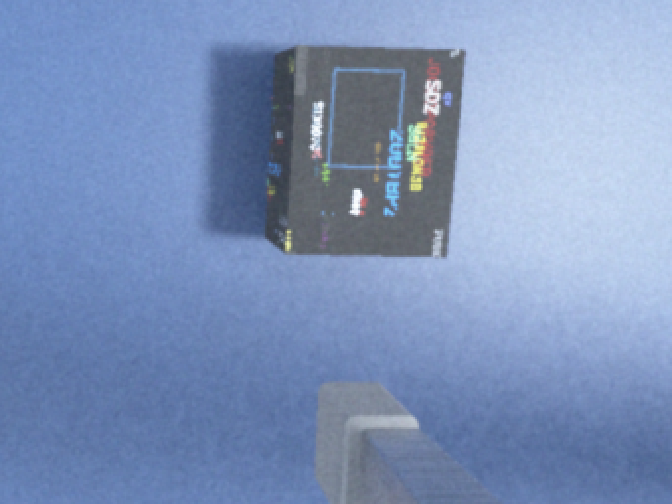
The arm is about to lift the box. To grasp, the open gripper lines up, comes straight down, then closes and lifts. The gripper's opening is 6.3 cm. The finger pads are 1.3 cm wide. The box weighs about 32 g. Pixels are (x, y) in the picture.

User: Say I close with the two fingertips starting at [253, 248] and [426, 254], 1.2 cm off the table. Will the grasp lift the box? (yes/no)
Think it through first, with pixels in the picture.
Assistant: Way in: clear.
The fingers overlap it by 2.4 cm from their tips.
Width at the pads: 5.3 cm
Once gripped, the pads press on it head-on.
Weight: about 32 g
Center of mass: [357, 151], 3.3 cm horizontally from the middle of where it's gripped
The pads can hold that.
Answer: yes
